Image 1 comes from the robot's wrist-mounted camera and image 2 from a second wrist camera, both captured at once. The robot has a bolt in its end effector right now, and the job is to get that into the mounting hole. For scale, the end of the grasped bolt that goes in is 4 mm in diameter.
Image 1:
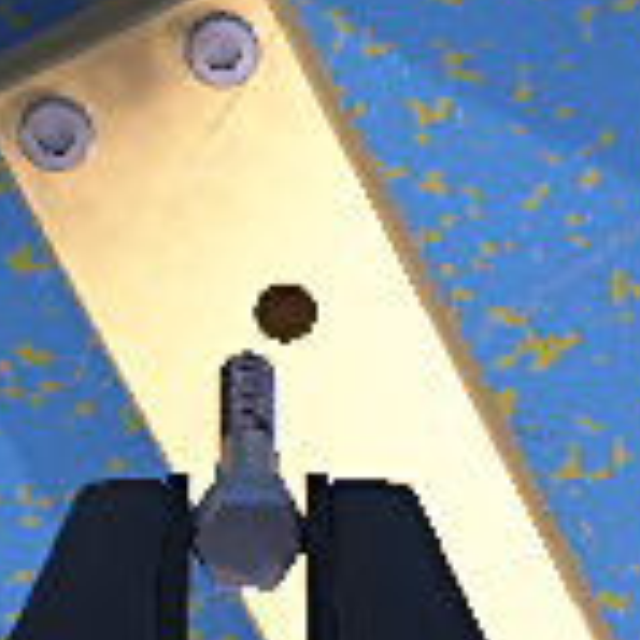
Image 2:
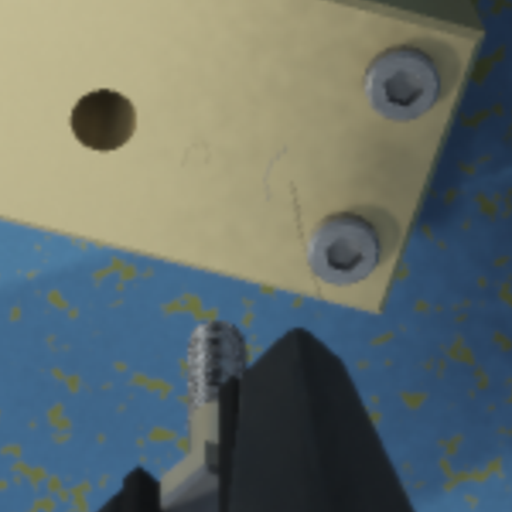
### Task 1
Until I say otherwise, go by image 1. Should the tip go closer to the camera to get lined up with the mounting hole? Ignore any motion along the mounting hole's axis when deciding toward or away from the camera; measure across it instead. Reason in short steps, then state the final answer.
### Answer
Image 1: tip at [247, 376], mounting hole at [285, 312]
Image 2: tip at [217, 345], mounting hole at [103, 120]
Let g be the gap along the axis, d the offset away from image 1's camera, and s the offset to the right in image 1
s ≈ -3.0 mm
In image 1 it looks 4.2 mm out along the axis: 0.29 g + 0.96 d + 0.02 s = 4.2
In image 2 it looks 15.6 mm out along the axis: 0.37 g - 0.66 d + 0.65 s = 15.6
Solving: g = 36.0 mm, d = -6.4 mm
So: no
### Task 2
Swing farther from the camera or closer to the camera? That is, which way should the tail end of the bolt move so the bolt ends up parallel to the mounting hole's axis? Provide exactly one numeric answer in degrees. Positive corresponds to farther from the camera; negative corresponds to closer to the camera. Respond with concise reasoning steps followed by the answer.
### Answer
If it were straight, the bolt would be seen about 18° from end-on
It's seen about 23° from end-on
Its tail end leans 23 - 18 = 5° farther from the camera, so its tip points closer to the camera
So: -5
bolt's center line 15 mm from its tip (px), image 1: [247, 471]
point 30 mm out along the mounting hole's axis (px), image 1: [291, 433]
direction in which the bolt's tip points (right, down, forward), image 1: [0.00, -0.35, 0.94]
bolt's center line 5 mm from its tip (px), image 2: [217, 376]
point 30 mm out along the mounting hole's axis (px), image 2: [115, 282]
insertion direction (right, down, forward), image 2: [-0.06, -0.40, 0.91]
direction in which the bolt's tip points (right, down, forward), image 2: [0.00, -0.35, 0.94]
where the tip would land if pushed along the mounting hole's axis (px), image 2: [186, 142]
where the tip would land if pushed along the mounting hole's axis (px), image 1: [248, 239]
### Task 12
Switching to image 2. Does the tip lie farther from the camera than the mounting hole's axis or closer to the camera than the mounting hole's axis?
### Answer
farther
